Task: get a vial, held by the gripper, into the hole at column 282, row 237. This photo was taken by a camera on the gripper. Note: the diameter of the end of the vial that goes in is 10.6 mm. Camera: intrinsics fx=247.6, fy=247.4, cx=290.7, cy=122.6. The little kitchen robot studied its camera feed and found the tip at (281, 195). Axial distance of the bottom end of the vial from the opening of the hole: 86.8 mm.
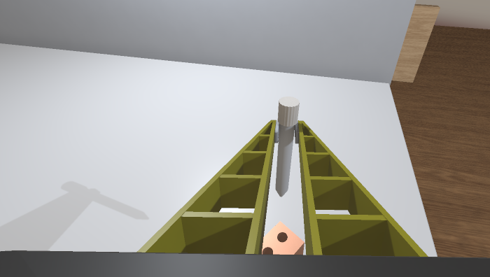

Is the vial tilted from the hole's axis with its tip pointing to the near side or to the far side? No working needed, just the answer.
Near side

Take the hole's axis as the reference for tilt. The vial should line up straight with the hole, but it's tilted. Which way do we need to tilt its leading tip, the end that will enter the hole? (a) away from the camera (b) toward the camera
a

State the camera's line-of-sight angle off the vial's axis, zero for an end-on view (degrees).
39°

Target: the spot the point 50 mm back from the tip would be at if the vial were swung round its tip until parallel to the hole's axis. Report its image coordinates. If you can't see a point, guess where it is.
(281, 153)

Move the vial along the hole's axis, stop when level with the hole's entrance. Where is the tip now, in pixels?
(281, 245)

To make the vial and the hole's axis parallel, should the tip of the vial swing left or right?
Right

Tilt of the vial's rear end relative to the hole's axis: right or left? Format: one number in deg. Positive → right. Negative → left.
3

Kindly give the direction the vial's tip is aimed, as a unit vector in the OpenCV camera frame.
[-0.08, 0.82, 0.57]

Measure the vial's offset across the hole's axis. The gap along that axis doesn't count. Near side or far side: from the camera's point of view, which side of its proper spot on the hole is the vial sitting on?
Near side

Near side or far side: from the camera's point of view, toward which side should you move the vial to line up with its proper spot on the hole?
Far side
